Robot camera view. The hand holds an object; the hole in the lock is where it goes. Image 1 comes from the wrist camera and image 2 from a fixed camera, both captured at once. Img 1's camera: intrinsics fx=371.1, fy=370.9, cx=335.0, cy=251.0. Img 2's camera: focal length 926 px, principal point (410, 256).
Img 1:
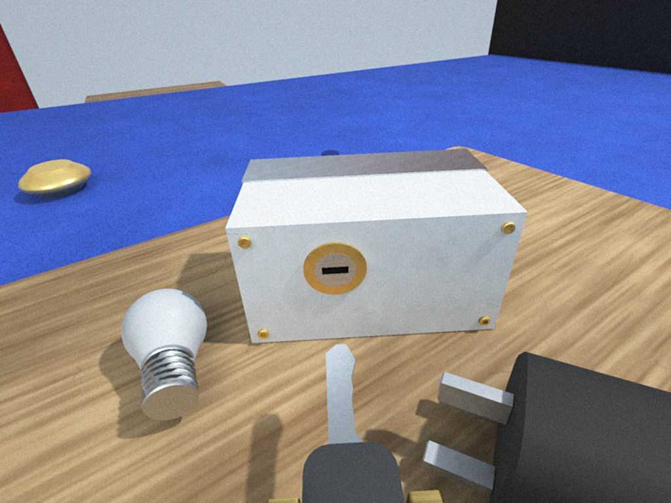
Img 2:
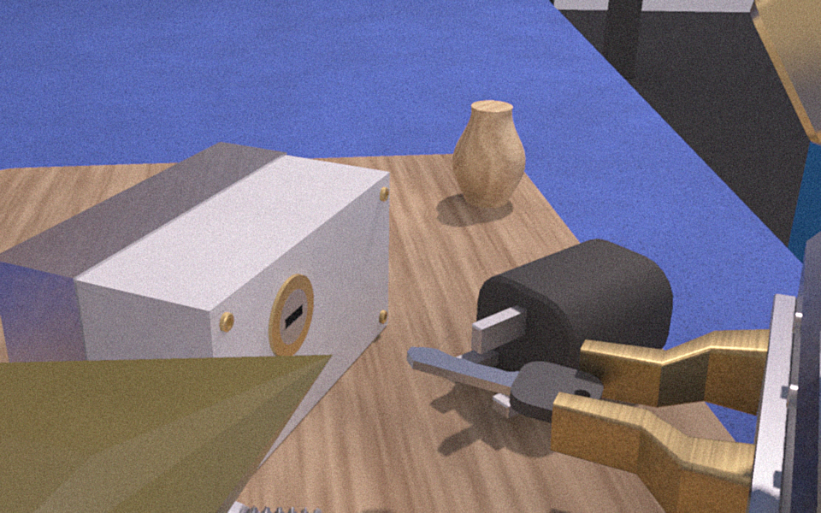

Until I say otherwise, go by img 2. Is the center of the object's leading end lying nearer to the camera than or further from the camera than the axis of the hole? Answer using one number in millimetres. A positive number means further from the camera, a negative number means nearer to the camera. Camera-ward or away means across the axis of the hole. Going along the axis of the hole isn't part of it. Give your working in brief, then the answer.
Img 2: tip at (408, 353), hole at (293, 316)
Img 1: tip at (341, 347), hole at (335, 270)
Let g be the gap along the axis, d the offset away from img 2's camera, and s the offset downward in img 2
s ≈ 2.6 mm
In img 2 it looks 30.4 mm out along the axis: 0.9 g + 0.44 d = 30.4
In img 1 it looks 0.0 mm across the axis (right is positive): 0.83 d - 0.56 s = 0.0
Solving: g = 32.9 mm, d = 1.8 mm
Final answer: 1.8
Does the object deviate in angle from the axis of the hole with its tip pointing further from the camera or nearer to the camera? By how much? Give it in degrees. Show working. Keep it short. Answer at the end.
Tip at (408, 353)
30 mm back along its center line: (522, 384)
If it were straight, that would be at (522, 379)
The difference has a component of 0.6 px further from the camera
At about 0.82 px/mm, that's 0.6 / 0.82 = 0.7 mm
Its tail end leans asin(0.7 / 30) = 1° that way, so its tip points nearer to the camera
Final answer: Nearer, 1°
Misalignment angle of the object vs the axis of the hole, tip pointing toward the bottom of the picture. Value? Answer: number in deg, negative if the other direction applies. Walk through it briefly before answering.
Tip at (408, 353)
30 mm back along its center line: (522, 384)
If it were straight, that would be at (522, 379)
The difference has a component of 4.5 px toward the bottom of the picture
At about 4.12 px/mm, that's 4.5 / 4.12 = 1.1 mm
Its tail end leans asin(1.1 / 30) = 2° that way, so its tip points toward the top of the picture
Final answer: -2
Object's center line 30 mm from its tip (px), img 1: (349, 454)
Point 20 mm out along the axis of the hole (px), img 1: (338, 308)
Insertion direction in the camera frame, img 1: [-0.04, -0.55, 0.83]
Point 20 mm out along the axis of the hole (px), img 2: (362, 332)
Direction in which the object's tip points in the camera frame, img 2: [-0.92, -0.22, 0.32]
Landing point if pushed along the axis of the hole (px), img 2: (294, 326)
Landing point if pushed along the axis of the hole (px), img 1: (335, 277)
